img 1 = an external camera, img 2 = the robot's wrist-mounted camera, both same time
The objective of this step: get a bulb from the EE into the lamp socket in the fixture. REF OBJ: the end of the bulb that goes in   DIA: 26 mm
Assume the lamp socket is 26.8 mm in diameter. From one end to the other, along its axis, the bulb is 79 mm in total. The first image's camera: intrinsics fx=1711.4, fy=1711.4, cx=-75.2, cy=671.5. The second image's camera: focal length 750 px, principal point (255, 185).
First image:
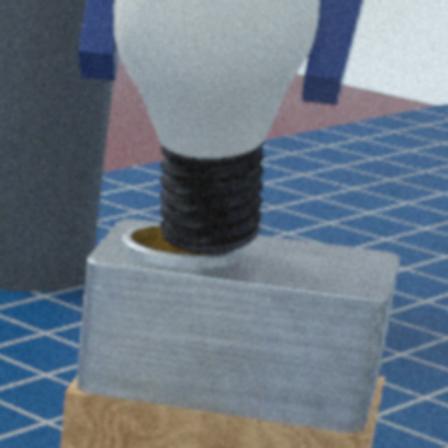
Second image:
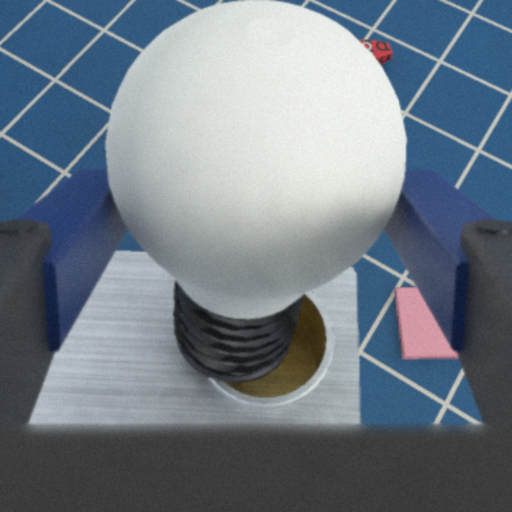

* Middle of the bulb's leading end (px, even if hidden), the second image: (233, 331)
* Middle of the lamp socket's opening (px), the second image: (265, 336)
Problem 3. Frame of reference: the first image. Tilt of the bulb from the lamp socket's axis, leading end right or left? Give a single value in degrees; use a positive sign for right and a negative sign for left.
6
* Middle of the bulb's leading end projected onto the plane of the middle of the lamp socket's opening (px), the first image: (208, 243)
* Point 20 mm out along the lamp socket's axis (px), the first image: (191, 161)
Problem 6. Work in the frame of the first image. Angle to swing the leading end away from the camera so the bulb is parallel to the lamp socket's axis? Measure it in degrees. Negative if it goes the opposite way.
-11
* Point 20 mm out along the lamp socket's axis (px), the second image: (267, 302)
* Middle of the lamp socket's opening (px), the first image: (181, 239)
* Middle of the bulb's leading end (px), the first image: (210, 232)
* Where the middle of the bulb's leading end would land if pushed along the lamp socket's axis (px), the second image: (233, 335)
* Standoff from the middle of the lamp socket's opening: 2.7 mm
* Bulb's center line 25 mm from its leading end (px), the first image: (212, 139)
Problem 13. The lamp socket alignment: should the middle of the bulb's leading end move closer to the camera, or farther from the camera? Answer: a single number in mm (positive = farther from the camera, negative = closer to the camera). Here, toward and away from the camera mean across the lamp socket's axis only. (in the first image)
0.8
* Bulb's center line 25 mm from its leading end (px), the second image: (241, 262)
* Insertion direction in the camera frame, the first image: [-0.04, 0.86, 0.50]
